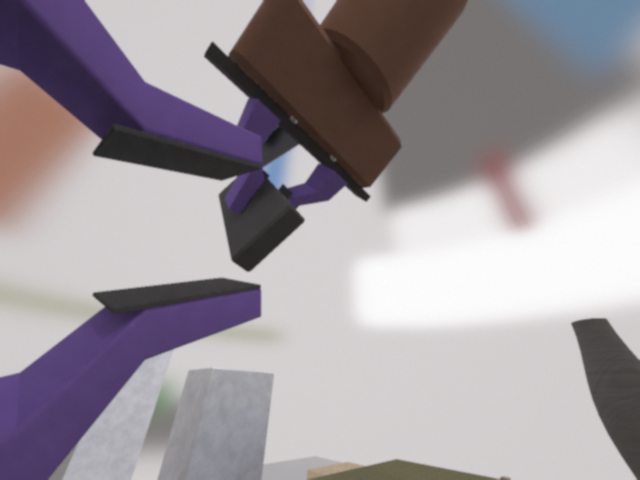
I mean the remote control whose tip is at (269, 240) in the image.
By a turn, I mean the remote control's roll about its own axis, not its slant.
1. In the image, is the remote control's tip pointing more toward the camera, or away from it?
toward

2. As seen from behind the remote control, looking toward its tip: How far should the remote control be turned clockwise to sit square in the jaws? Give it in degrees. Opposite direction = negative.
11.3

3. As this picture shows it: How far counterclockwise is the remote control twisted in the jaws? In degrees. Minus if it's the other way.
-11.3
